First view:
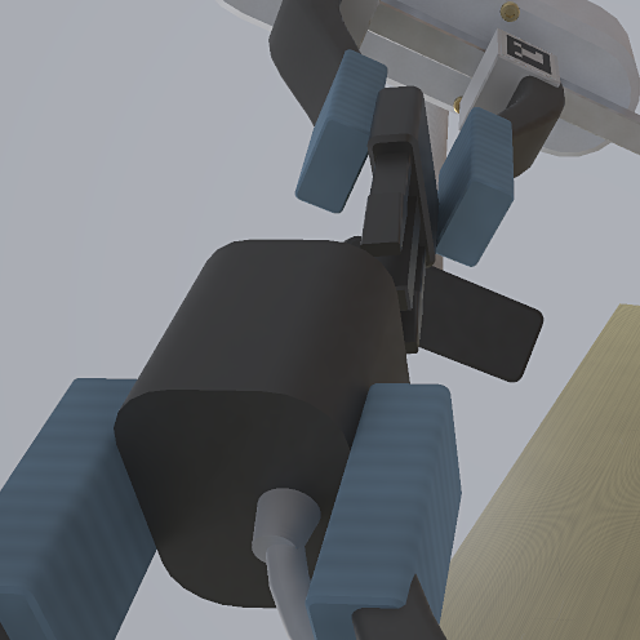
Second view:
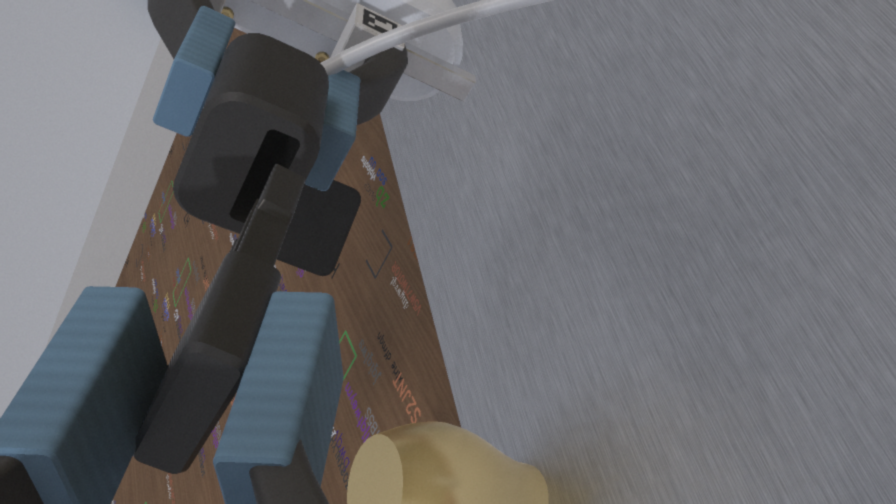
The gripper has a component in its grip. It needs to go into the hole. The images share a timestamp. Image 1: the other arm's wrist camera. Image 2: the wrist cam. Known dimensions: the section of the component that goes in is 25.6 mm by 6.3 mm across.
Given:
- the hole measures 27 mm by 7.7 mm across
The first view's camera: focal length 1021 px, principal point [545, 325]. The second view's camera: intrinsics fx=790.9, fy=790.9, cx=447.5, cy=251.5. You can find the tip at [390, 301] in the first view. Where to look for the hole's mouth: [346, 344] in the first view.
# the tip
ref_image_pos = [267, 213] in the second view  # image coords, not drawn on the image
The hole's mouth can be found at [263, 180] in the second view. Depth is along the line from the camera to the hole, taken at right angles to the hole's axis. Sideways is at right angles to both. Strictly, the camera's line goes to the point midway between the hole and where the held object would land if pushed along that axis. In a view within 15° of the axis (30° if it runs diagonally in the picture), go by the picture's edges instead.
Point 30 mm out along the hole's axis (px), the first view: [386, 231]
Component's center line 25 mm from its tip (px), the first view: [400, 220]
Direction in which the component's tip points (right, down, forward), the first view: [0.04, 0.61, -0.79]
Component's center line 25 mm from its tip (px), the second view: [233, 296]
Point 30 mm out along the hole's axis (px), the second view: [243, 265]
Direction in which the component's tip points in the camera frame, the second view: [0.05, -0.60, 0.79]
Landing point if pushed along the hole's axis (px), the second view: [282, 146]
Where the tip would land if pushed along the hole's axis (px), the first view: [359, 400]

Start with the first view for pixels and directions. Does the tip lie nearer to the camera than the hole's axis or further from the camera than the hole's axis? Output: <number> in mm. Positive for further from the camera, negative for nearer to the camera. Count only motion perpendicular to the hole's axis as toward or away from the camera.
9.4

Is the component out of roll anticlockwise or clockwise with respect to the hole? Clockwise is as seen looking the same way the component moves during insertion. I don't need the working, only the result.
Clockwise

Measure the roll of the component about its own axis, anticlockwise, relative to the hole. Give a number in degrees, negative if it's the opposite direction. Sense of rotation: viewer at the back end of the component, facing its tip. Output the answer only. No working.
-2

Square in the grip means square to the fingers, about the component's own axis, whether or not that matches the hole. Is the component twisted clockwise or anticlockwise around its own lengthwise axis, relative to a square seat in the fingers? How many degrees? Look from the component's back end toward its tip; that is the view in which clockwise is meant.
31° clockwise

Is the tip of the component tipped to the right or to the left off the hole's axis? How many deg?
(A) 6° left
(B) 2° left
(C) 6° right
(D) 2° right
C

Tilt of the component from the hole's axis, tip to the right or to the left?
Right
